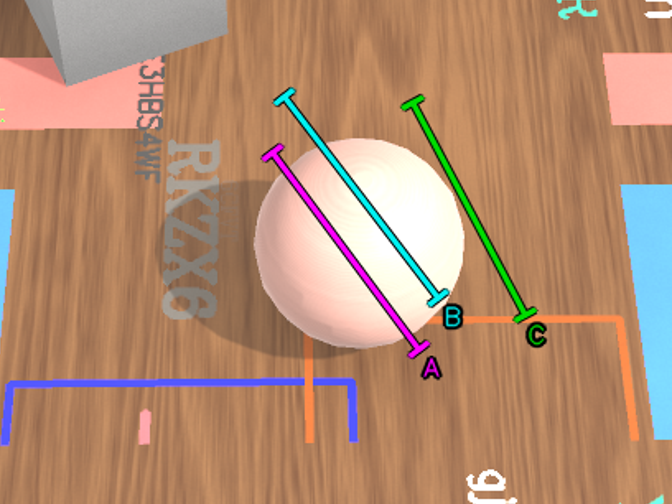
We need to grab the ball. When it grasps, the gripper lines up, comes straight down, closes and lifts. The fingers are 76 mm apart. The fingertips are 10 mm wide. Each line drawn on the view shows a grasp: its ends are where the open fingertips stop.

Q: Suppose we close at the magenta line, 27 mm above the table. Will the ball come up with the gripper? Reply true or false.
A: true
